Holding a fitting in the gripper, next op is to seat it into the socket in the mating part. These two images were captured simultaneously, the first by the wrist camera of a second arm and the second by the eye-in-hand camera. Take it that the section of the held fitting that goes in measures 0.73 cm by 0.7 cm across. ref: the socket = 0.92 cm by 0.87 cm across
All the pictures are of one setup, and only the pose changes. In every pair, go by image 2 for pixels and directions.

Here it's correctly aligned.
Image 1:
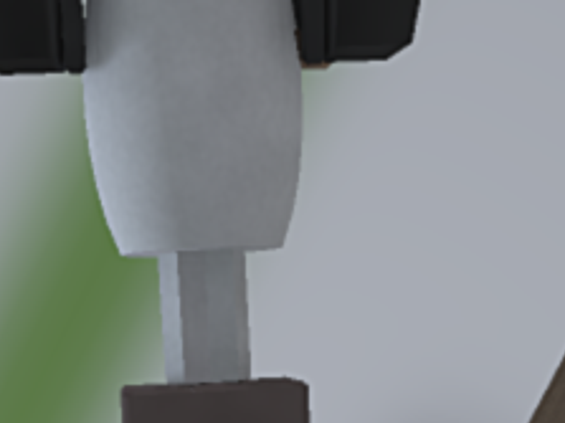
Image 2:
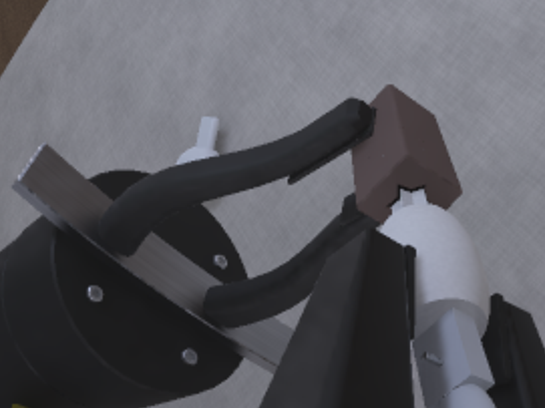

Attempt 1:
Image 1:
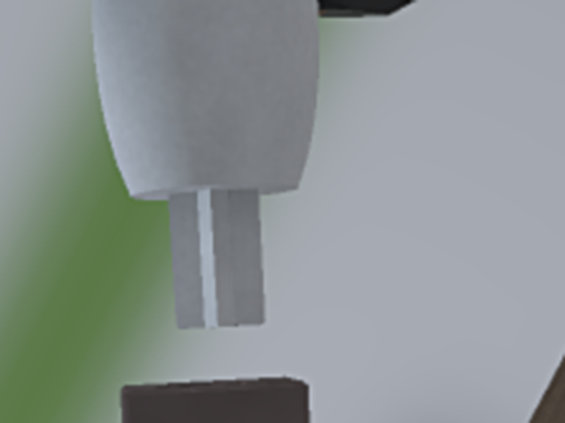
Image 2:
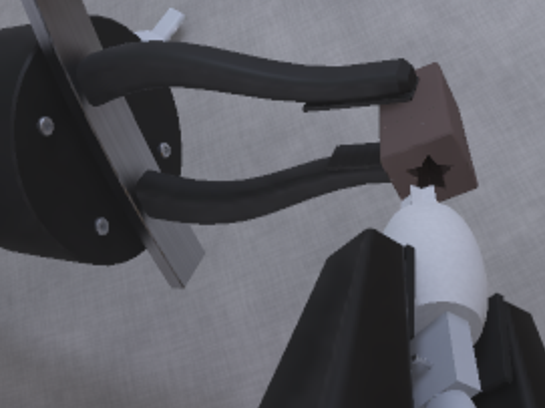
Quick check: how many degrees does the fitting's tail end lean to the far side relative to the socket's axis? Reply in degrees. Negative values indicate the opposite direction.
0
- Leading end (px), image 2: [420, 197]
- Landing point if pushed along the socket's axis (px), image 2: [418, 183]
